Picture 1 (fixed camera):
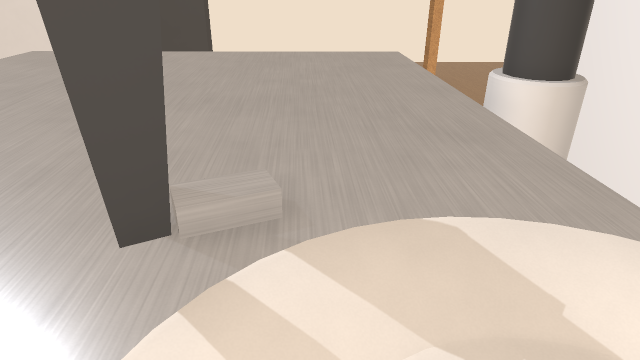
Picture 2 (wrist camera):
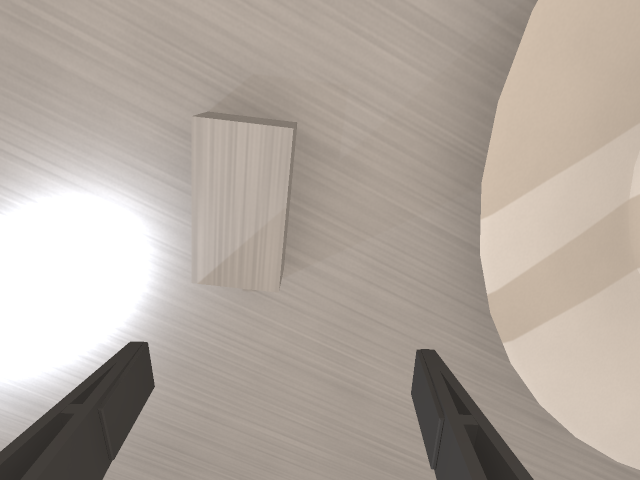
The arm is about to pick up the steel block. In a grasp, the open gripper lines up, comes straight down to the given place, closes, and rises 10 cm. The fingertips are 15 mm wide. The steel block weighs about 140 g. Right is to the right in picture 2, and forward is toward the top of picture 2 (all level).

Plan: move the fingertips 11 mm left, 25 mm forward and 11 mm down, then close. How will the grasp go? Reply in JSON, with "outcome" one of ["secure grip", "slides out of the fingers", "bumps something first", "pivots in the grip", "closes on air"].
{"outcome": "closes on air"}
